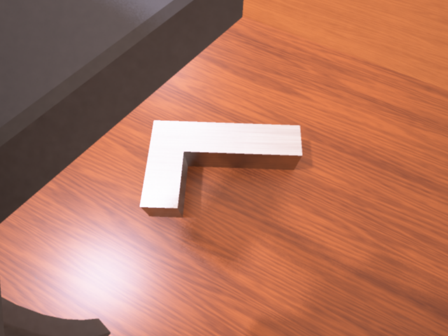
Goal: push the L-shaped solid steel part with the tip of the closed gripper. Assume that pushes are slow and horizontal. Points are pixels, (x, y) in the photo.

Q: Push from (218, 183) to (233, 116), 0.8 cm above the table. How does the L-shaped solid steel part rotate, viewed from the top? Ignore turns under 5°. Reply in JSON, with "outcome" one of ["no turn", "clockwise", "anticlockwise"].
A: {"outcome": "anticlockwise"}
